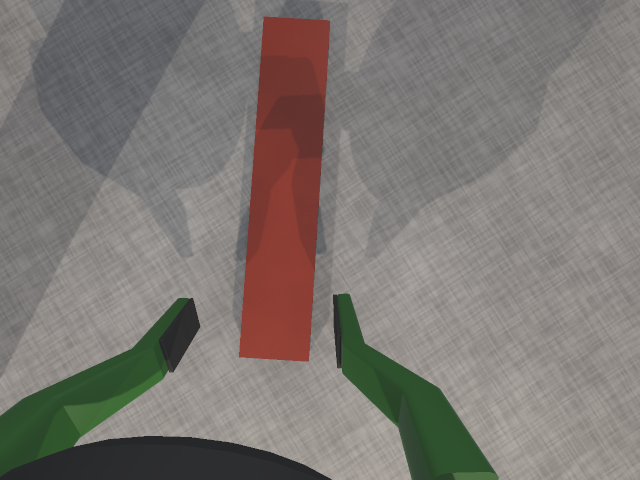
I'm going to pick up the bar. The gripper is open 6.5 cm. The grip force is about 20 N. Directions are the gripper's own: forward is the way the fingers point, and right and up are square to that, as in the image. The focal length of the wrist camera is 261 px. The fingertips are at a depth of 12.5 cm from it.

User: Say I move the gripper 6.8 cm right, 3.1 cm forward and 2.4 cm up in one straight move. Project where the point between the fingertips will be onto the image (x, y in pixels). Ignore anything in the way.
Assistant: [394, 235]

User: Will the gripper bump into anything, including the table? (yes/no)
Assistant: yes
